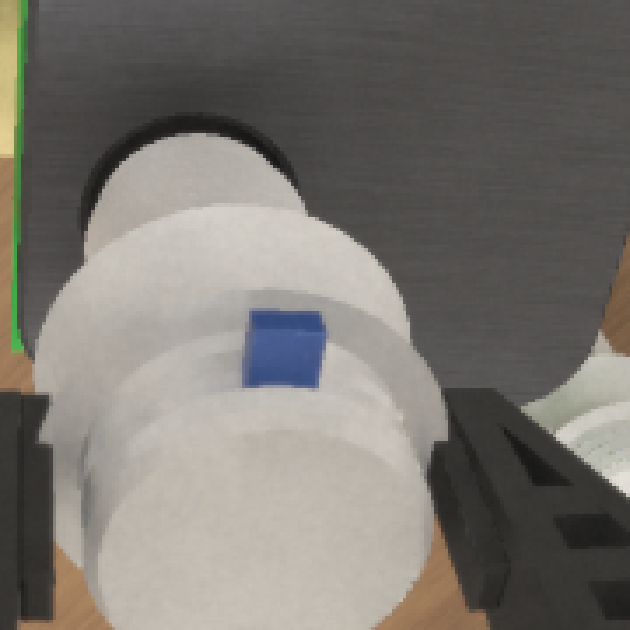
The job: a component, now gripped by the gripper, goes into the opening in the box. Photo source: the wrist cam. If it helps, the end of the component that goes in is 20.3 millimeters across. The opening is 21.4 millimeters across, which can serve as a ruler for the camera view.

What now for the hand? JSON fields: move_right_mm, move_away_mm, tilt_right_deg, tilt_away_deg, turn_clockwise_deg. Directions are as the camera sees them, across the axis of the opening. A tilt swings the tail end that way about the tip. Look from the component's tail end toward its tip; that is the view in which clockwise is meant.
{"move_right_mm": 0.0, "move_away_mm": 0.0, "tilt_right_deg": 0, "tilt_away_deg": 0, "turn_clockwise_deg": 0}

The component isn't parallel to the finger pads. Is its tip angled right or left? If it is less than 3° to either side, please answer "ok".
ok
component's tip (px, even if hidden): (191, 218)
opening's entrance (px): (191, 215)
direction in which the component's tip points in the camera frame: [0.00, -0.56, 0.83]

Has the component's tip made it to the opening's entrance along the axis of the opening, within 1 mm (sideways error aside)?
yes
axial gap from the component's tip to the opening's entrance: 1 mm
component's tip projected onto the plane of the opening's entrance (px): (191, 215)
